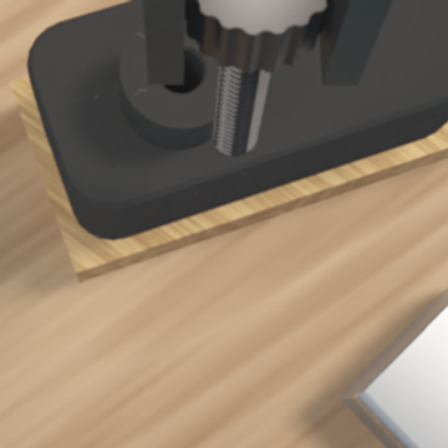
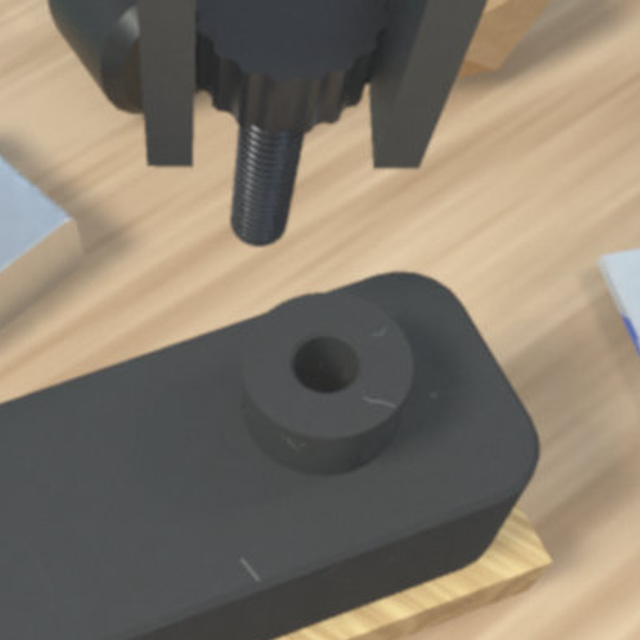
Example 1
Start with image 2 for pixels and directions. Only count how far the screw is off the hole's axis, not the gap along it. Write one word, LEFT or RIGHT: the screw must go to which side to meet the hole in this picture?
RIGHT

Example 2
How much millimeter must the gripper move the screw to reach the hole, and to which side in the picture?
8 mm to the right

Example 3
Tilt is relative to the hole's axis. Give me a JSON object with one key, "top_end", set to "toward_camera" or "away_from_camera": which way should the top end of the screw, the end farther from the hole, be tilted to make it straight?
{"top_end": "away_from_camera"}

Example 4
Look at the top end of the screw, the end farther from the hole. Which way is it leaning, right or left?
Right

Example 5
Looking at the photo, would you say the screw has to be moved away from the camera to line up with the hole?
No

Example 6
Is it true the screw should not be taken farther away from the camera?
Yes

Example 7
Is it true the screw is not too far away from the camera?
No
